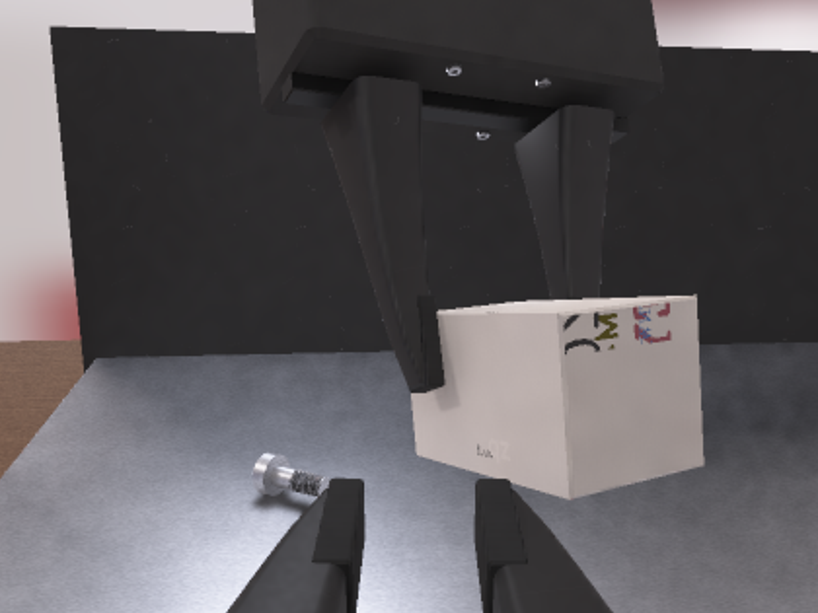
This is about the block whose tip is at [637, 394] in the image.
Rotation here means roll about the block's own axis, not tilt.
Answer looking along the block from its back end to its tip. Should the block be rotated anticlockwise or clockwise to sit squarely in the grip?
anticlockwise

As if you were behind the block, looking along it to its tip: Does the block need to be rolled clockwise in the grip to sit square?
no

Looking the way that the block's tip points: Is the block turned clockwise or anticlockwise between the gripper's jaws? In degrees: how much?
6° clockwise

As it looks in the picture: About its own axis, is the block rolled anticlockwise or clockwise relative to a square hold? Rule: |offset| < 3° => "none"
anticlockwise
